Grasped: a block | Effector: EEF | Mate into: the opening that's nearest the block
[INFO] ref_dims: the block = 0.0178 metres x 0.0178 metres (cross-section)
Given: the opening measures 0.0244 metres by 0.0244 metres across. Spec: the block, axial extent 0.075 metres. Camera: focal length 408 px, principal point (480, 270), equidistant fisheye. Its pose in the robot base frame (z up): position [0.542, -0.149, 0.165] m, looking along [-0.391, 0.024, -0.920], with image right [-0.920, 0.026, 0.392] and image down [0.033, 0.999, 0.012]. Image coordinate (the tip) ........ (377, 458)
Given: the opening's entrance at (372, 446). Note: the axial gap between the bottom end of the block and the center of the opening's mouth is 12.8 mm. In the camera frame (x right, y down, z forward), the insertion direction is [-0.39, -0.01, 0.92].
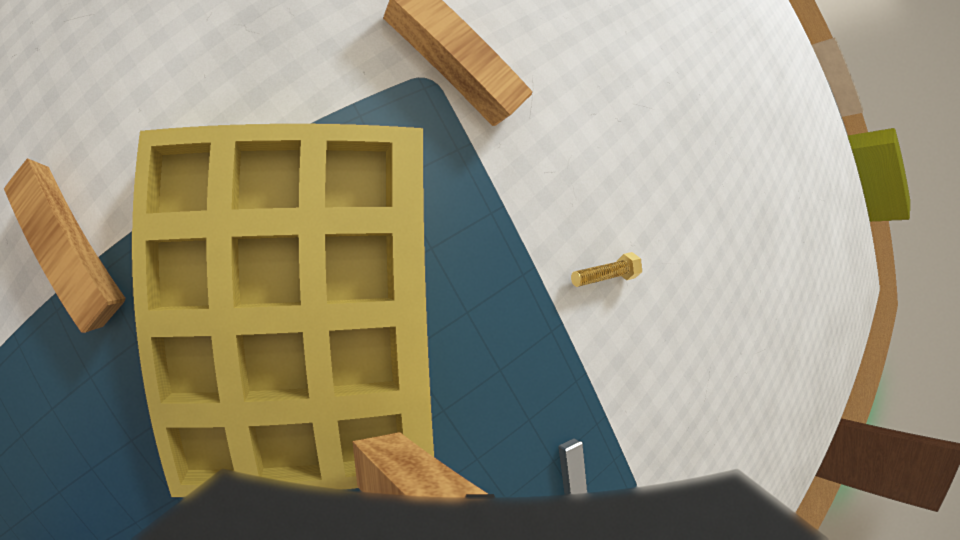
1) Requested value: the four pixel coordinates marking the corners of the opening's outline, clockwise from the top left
(337, 420), (401, 413), (406, 469), (345, 477)
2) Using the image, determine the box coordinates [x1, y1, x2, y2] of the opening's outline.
[337, 413, 406, 477]
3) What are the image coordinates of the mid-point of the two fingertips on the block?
(479, 537)
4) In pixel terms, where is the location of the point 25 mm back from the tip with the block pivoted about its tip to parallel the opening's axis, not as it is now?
(391, 494)
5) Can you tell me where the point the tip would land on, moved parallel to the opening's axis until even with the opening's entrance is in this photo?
(371, 443)
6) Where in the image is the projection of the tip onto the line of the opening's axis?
(378, 460)
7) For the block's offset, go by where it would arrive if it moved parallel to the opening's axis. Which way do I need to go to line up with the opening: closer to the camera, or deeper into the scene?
Deeper into the scene.
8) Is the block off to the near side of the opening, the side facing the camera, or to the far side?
near
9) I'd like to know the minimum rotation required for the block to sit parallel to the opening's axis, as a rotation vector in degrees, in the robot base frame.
[0, 14, 0]
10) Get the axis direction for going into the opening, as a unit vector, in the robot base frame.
[0.00, 0.00, -1.00]
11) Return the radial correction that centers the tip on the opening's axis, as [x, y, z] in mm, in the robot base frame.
[-0.3, 1.1, 0.0]
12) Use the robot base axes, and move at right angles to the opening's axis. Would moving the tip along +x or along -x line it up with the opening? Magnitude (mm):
0 mm
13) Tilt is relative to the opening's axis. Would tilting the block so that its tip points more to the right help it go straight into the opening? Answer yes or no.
yes
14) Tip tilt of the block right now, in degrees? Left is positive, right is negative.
+13.3°
